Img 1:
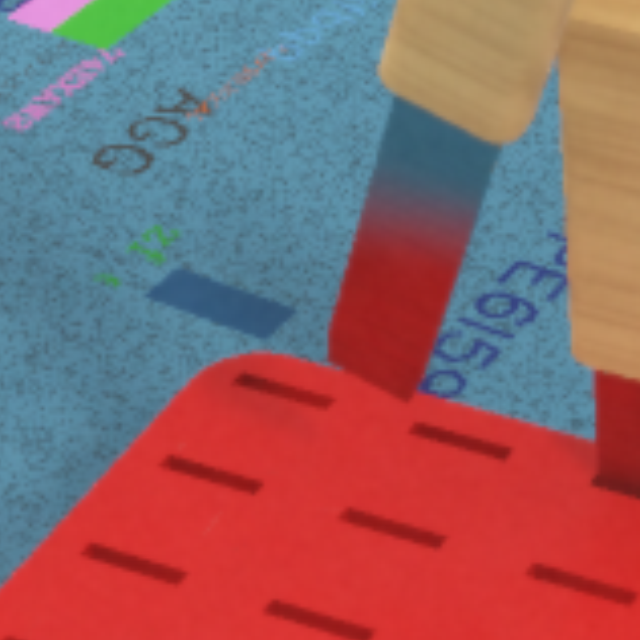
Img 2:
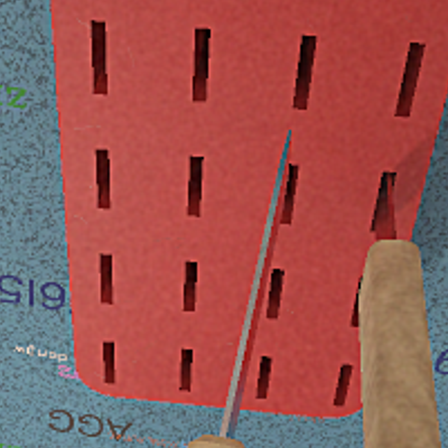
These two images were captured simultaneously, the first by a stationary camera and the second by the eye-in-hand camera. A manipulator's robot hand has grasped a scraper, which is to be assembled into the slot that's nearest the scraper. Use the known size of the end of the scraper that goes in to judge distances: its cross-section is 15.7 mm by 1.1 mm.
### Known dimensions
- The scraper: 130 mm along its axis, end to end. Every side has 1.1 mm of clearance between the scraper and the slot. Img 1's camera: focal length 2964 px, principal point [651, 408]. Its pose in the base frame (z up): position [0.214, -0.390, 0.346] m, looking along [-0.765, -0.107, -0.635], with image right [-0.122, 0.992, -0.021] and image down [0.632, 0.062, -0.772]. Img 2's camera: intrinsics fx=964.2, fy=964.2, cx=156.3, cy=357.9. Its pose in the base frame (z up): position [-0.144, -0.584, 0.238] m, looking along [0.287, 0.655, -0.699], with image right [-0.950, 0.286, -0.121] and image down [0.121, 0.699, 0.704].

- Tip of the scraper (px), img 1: [368, 381]
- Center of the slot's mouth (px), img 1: [392, 528]
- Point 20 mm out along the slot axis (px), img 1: [381, 429]
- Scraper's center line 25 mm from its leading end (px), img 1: [399, 280]
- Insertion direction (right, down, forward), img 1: [0.02, 0.77, 0.64]
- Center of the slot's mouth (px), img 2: [304, 73]
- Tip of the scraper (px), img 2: [288, 152]
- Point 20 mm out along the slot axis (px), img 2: [303, 121]
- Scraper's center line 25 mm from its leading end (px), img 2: [265, 258]
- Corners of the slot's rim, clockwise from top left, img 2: [301, 35], [317, 36], [307, 109], [292, 108]
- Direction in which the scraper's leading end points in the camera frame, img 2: [0.23, -0.89, 0.40]
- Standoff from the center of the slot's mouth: 31.5 mm
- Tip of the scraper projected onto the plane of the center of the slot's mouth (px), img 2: [292, 73]
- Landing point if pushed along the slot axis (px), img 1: [384, 538]
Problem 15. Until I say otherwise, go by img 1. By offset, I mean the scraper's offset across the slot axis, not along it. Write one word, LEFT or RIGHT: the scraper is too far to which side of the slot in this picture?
LEFT
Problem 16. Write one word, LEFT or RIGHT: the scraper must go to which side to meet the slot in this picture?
RIGHT
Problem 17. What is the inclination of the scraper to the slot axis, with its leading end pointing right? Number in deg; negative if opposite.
-13.5
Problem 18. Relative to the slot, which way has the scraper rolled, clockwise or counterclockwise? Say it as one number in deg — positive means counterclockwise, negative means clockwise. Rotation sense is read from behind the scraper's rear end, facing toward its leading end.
1.9
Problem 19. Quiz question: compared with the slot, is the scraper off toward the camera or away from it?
Toward it
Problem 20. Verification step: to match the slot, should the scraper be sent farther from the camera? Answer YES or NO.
YES
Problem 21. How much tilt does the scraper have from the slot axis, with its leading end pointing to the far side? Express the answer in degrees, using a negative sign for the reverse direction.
16.8
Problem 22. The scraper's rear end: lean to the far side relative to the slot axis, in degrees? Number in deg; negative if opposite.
-16.8
